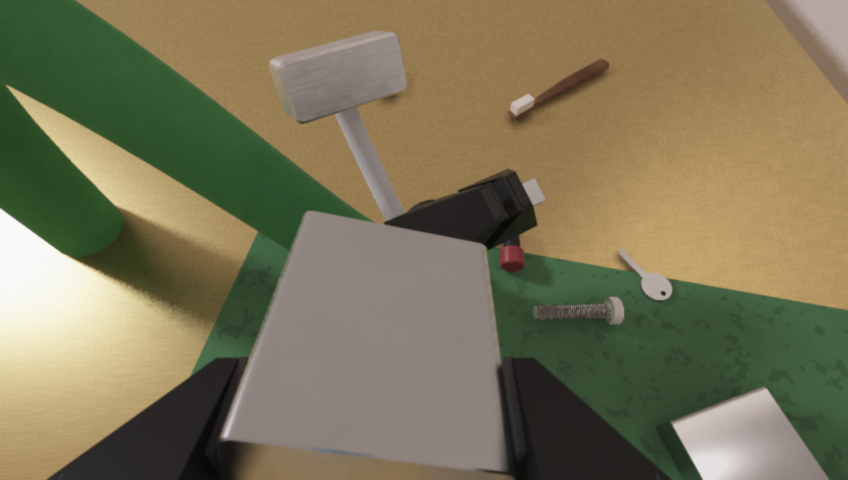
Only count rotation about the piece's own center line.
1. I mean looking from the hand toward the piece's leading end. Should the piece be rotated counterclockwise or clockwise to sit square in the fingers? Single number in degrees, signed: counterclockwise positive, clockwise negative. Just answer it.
13

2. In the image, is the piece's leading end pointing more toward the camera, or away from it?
away

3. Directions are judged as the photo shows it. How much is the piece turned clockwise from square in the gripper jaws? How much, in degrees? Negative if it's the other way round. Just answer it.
13
